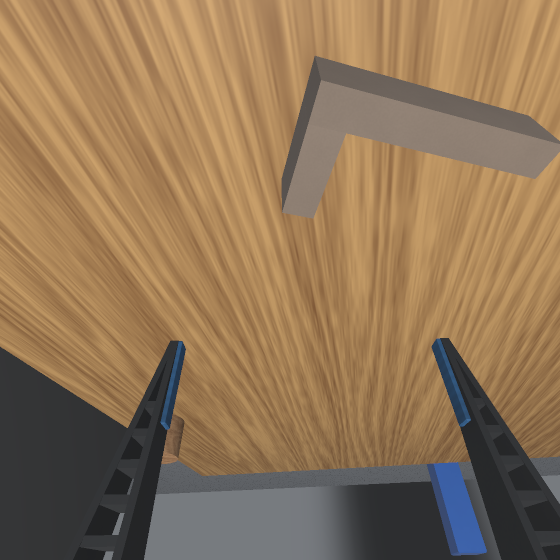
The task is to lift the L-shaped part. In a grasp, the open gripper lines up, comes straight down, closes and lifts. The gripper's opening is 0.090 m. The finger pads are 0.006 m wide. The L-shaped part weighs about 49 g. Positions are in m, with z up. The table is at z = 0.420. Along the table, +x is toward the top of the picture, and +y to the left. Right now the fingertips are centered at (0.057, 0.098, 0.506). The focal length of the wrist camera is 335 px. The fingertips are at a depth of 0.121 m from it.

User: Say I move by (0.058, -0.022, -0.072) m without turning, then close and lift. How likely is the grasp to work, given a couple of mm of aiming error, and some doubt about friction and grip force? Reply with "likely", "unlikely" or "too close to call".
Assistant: unlikely

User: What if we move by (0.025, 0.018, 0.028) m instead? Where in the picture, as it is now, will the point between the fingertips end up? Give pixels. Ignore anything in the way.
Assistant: (249, 387)

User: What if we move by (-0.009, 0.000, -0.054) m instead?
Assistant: (300, 258)

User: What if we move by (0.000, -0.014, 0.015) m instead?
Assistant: (352, 381)

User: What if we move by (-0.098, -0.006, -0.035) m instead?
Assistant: (305, 377)

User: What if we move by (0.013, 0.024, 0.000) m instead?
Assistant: (240, 323)

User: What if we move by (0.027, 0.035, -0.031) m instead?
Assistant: (211, 228)

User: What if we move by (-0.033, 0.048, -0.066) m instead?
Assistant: (212, 273)

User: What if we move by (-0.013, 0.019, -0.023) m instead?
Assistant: (260, 313)
